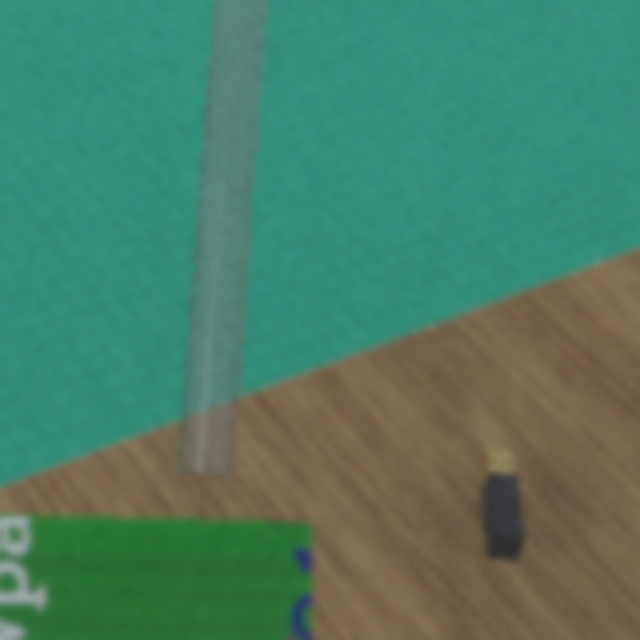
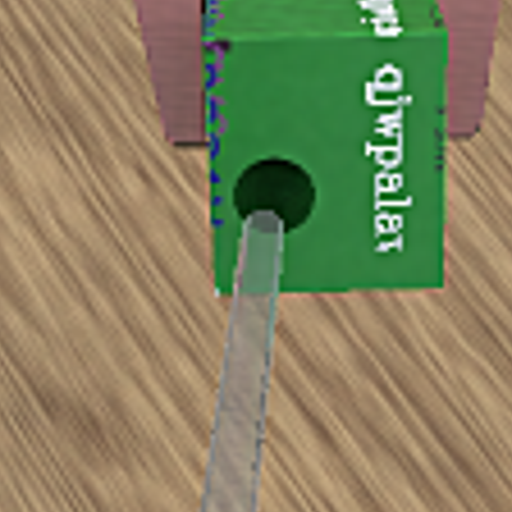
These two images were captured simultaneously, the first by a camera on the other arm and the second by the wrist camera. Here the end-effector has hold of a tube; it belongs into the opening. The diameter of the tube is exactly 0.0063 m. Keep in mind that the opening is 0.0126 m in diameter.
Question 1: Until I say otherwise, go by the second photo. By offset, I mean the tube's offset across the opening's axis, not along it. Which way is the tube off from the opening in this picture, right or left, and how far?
Left, 2 mm

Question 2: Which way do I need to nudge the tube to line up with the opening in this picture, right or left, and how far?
Right, 2 mm

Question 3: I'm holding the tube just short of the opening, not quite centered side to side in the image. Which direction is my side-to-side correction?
Rightward.

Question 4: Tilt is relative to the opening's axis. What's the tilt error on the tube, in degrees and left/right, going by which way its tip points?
3° right

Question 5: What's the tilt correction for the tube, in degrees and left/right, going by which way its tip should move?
3° left

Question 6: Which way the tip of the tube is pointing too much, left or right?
It points too much to the right.

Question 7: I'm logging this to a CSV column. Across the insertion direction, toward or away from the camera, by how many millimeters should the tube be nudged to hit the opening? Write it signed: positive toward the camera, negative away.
3
